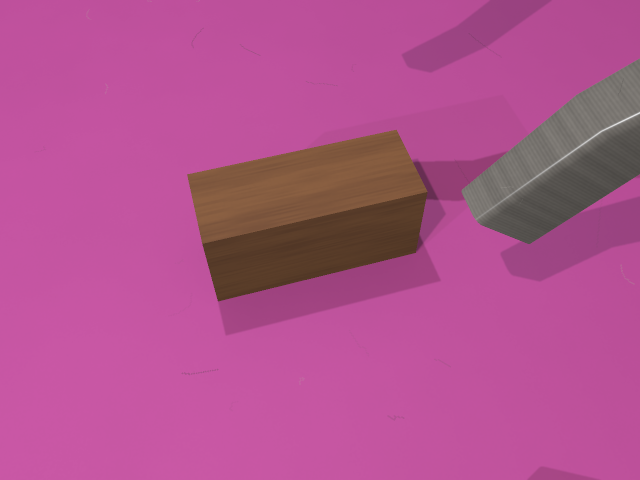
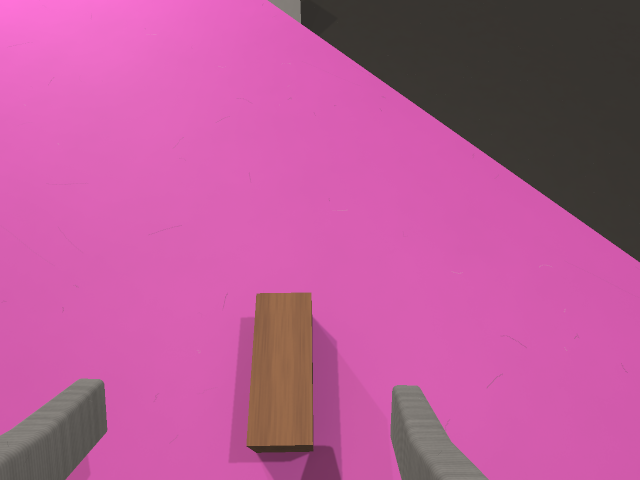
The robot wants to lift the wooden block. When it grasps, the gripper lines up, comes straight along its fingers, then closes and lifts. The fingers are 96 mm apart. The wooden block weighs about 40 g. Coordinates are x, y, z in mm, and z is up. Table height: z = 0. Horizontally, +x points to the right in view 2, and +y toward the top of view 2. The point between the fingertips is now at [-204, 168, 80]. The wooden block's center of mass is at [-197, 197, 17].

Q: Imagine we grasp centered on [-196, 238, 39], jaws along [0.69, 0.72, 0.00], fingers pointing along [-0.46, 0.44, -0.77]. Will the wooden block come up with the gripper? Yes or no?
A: No
